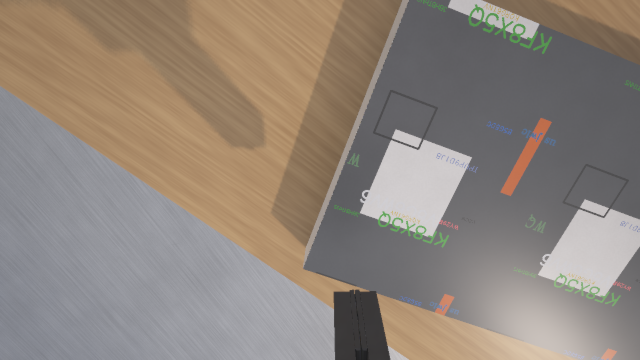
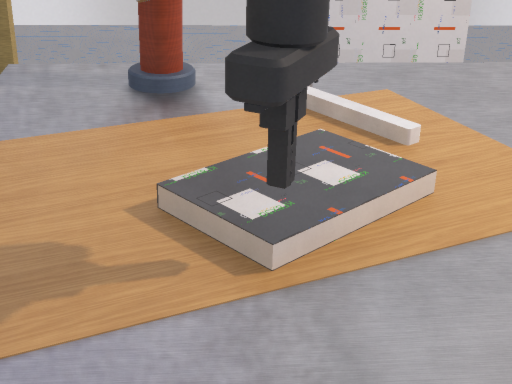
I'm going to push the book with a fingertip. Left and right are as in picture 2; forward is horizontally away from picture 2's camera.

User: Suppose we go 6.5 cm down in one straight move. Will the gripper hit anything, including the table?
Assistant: Yes
